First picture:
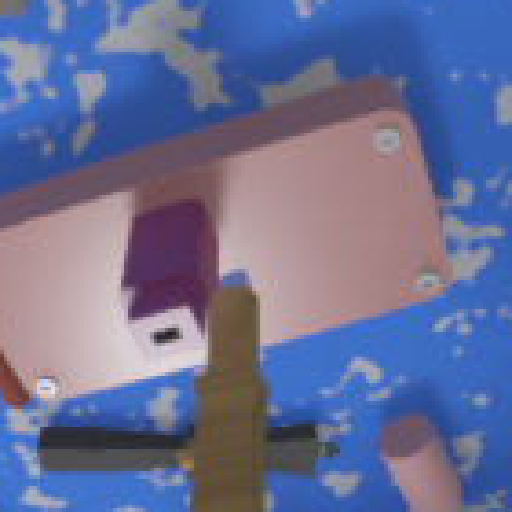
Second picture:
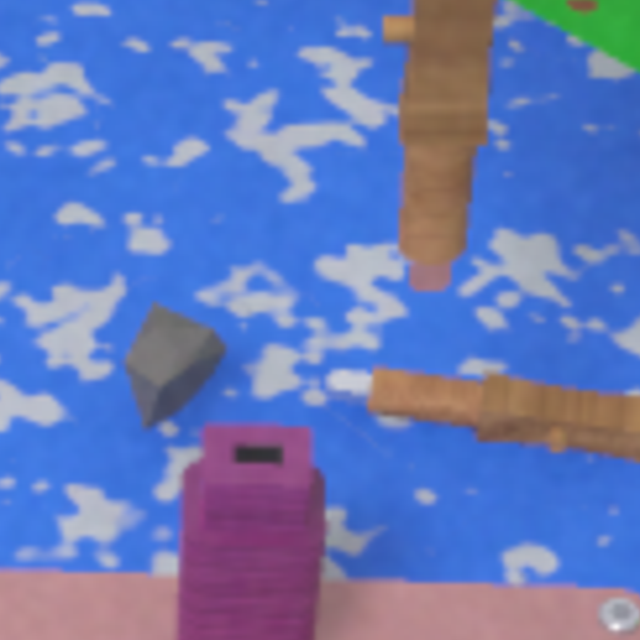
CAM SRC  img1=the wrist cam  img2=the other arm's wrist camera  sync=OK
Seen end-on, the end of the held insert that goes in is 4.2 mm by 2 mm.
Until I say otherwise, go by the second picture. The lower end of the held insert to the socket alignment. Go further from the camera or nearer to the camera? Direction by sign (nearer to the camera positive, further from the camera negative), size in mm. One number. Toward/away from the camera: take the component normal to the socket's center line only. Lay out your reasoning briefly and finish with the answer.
The second picture: tip at (427, 287), socket at (257, 454)
The first picture: tip at (235, 274), socket at (166, 335)
Let g be the gap along the axis, d the offset away from the second picture's camera, and s the offset to the right in the second picture
s ≈ 15.4 mm
In the second picture it looks 18.4 mm out along the axis: 0.73 g + 0.68 d - 0.03 s = 18.4
In the first picture it looks -9.5 mm out along the axis: 0.63 g - 0.73 d - 0.25 s = -9.5
Solving: g = 10.3 mm, d = 16.7 mm
Final answer: +16.7
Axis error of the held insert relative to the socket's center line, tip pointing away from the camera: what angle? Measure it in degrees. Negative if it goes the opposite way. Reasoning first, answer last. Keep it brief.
If it were straight, the held insert would be seen about 52° from end-on
It's seen about 47° from end-on
Its back end leans 52 - 47 = 5° nearer to the camera, so its tip points further from the camera
Final answer: +5
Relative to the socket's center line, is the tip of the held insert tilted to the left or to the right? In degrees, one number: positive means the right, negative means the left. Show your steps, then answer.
Tip at (427, 287)
30 mm back along its center line: (449, 45)
If it were straight, that would be at (466, 29)
The difference has a component of 15.6 px to the left
At about 10.92 px/mm, that's 15.6 / 10.92 = 1.4 mm
Its back end leans asin(1.4 / 30) = 3° that way, so its tip points to the right
Final answer: +3
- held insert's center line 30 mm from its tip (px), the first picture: (230, 439)
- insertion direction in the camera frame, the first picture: [0.00, -0.53, 0.85]
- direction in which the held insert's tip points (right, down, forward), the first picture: [0.03, -0.61, 0.79]
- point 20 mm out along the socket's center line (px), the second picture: (269, 299)
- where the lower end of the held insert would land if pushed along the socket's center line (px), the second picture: (416, 364)
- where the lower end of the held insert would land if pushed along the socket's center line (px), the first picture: (235, 234)
